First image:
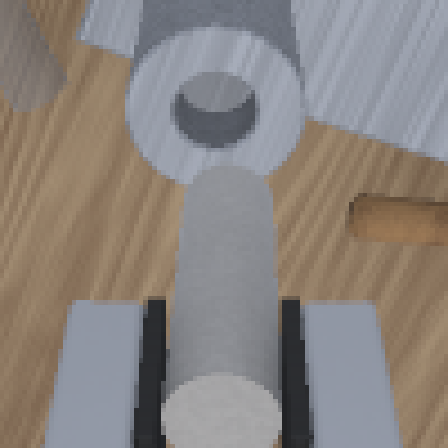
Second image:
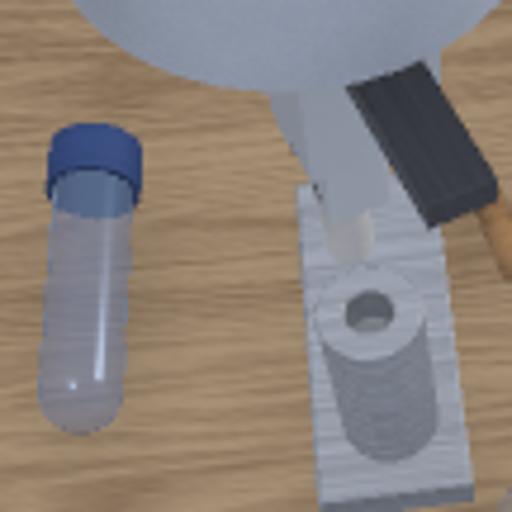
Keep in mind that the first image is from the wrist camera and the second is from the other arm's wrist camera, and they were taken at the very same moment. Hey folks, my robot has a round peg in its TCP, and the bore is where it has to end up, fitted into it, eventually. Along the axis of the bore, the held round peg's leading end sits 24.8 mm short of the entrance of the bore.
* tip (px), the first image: [228, 203]
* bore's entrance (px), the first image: [215, 112]
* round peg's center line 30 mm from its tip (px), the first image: [222, 376]
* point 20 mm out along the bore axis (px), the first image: [214, 187]
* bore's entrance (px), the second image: [368, 311]
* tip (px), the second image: [350, 242]
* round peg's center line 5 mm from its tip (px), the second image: [347, 228]
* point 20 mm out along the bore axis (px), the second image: [358, 260]
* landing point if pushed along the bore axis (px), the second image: [363, 307]
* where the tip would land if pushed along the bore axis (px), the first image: [227, 108]
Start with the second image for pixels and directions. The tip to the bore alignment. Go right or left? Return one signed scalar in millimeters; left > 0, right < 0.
-0.9
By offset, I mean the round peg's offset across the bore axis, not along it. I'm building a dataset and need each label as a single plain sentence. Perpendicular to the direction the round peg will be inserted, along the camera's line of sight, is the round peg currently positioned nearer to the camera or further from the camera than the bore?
It is positioned further from the camera.
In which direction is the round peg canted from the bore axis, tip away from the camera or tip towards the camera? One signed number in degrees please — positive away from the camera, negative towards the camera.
1.0
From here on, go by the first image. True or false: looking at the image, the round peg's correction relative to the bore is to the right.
False
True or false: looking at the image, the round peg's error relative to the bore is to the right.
True
